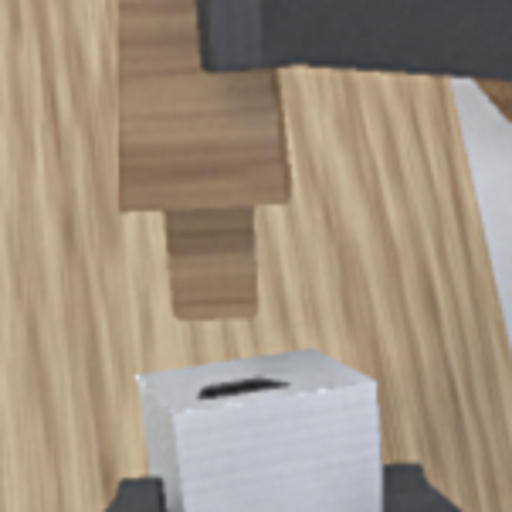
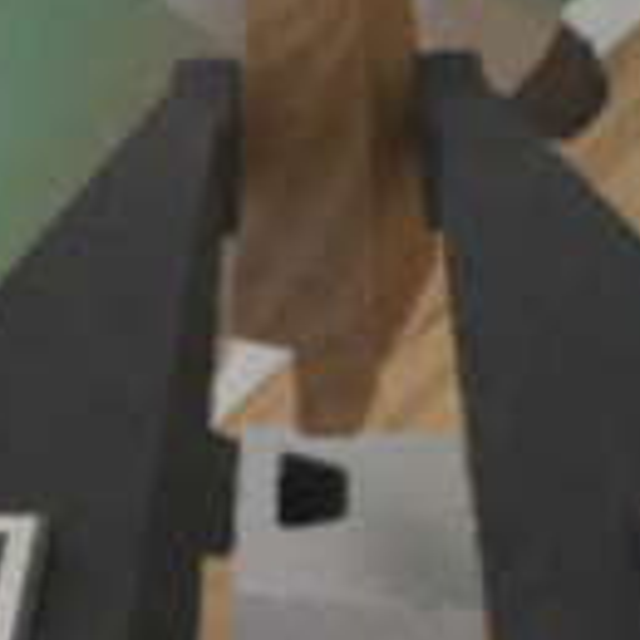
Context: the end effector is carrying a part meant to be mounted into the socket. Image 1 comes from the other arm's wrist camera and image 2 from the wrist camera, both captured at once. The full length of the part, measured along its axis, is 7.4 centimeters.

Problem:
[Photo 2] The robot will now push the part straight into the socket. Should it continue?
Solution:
No. Swing the part's tail end 5° to the right, pivoting on its leading end. Roll it 20° anticlockwise, as seen from its tail end. Move the part 3 mm to the left and 2 mm nearer to the camera. Then guide it straight in.
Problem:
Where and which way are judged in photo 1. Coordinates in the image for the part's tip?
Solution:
(218, 314)
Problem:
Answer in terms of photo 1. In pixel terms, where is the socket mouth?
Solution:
(239, 387)
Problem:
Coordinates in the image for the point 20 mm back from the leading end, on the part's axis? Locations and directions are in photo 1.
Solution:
(209, 192)
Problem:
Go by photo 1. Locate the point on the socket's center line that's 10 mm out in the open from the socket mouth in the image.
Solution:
(233, 329)
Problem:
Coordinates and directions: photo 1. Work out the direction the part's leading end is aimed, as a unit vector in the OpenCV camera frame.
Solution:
[0.06, 0.92, 0.39]
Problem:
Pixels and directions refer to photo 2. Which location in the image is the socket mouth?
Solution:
(313, 490)
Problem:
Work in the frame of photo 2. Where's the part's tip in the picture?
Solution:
(341, 413)
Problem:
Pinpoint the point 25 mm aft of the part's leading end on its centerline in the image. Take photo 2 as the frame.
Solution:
(337, 258)
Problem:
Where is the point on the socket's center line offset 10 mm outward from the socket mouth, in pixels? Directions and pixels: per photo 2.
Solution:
(317, 433)
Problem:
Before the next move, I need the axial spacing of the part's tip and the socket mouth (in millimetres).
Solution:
12
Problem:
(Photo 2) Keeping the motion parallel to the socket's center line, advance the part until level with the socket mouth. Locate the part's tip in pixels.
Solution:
(335, 484)
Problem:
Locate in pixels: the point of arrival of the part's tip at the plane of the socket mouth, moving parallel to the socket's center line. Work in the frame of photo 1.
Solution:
(225, 385)
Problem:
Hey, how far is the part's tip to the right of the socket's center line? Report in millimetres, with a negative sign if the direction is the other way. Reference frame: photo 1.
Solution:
-2
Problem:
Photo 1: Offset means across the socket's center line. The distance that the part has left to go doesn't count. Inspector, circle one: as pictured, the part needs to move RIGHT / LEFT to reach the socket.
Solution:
Right
